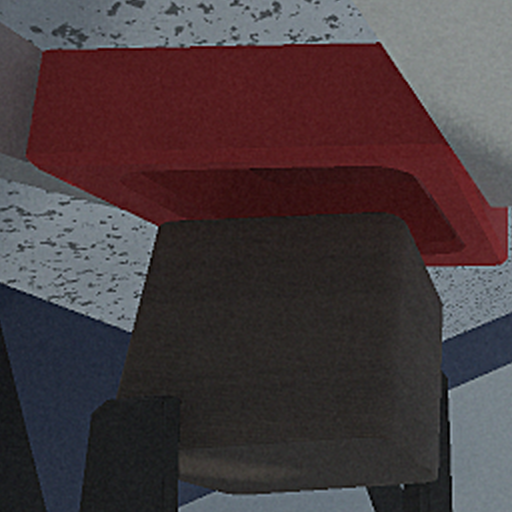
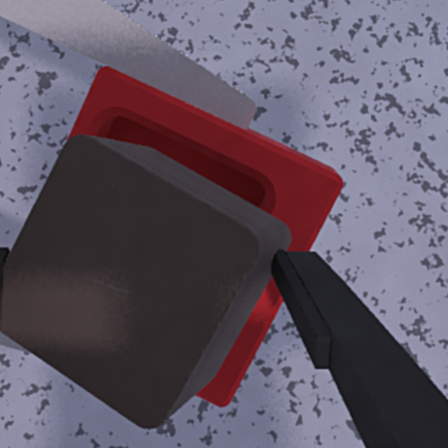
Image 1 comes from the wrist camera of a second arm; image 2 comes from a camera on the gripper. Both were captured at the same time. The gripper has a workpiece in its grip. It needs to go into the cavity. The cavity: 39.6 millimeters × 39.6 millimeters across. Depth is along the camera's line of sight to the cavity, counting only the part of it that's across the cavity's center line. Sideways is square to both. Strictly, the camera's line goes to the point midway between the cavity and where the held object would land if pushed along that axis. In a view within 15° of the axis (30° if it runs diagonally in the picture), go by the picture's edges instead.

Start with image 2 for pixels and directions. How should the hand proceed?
Swing the workpiece's tail end 10.5 deg to the right and 7.8 deg toward the bottom of the picture, pivoting on its leading end. Twist it 2.3 deg anticlockwise, as seen from its tail end. Move the workpiece 5.7 mm to the left and 5.8 mm toward the top of the picture. Then guide it straight in.

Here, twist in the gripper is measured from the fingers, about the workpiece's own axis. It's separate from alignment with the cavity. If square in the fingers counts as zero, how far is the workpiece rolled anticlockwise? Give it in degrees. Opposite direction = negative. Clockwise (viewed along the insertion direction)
-28.8

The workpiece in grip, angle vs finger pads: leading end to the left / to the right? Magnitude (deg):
right, 18.7 deg
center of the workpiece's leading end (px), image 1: (321, 272)
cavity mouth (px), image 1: (321, 220)
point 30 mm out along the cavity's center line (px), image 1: (310, 394)
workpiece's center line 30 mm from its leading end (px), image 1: (301, 434)
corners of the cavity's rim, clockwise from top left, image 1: (122, 177), (400, 170), (459, 251), (265, 255)
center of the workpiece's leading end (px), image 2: (173, 263)
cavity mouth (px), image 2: (150, 230)
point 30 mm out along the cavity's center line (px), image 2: (128, 259)
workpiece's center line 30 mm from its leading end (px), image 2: (124, 276)
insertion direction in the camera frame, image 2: [0.16, -0.15, 0.98]
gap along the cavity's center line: 7.2 mm
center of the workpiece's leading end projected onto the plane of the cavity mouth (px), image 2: (176, 256)
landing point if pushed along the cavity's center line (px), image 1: (323, 235)

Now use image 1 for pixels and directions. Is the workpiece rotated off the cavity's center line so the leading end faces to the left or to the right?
right
